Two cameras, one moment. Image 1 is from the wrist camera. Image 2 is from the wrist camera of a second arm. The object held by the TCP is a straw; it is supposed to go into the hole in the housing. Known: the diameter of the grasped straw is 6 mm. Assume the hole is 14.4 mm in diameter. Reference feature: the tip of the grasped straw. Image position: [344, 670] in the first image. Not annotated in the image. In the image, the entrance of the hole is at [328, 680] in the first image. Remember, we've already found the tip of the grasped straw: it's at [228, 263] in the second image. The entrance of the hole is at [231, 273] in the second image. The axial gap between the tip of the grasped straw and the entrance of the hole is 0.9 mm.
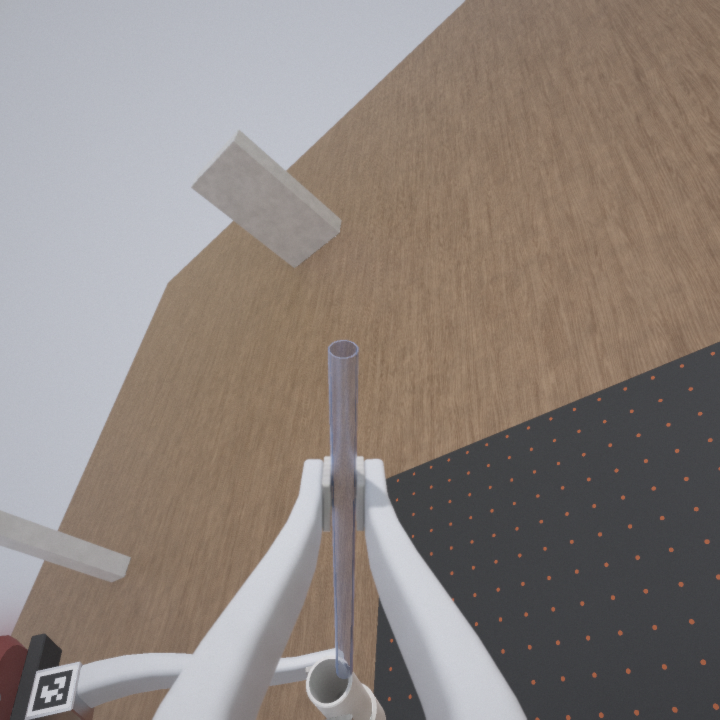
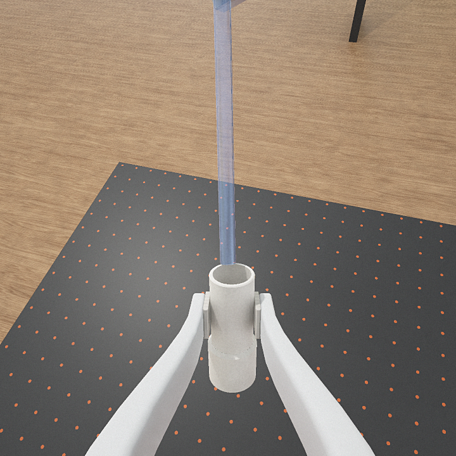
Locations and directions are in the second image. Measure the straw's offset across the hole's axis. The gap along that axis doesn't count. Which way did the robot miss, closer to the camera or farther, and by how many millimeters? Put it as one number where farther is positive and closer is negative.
+6.2 mm
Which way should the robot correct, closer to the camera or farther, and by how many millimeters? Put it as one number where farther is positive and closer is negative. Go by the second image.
-6.2 mm
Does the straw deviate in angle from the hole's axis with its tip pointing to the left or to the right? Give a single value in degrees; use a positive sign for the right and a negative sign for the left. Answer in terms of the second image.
+1
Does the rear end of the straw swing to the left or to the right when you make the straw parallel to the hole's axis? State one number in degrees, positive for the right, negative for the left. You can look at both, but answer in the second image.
+1
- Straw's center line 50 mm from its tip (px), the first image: [344, 595]
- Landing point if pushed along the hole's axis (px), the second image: [228, 265]
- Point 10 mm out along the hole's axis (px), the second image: [231, 249]
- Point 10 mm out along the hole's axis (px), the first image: [320, 670]
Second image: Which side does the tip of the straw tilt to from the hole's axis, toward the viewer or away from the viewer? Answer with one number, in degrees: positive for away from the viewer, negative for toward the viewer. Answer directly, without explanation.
-15
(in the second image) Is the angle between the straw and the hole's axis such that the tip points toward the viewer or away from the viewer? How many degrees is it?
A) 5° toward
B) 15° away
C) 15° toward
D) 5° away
C
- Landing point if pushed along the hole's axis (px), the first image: [345, 671]
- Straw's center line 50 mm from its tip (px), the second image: [225, 128]
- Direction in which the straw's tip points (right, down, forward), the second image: [0.02, 0.98, 0.17]
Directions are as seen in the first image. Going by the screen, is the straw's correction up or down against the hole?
The correction is down on the screen.
